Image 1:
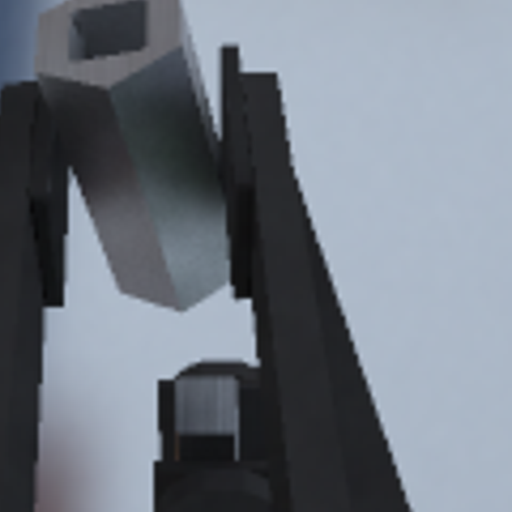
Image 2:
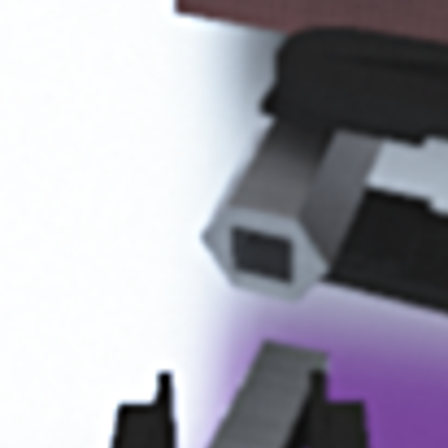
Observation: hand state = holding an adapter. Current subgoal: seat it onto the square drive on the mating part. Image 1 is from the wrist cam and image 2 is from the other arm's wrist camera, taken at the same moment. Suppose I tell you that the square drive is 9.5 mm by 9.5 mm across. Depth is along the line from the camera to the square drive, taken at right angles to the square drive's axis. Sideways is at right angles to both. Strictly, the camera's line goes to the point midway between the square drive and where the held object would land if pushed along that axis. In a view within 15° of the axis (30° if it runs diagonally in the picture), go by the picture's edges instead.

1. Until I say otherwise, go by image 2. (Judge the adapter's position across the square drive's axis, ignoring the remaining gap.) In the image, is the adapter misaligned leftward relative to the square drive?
Yes
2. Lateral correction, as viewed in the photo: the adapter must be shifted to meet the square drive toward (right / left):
Right
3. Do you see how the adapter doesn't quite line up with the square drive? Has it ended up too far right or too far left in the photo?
It's ended up too far left.
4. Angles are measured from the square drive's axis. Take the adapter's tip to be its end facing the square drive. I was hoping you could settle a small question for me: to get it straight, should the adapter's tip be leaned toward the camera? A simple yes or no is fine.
Yes
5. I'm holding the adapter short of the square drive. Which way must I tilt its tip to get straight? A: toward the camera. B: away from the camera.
A
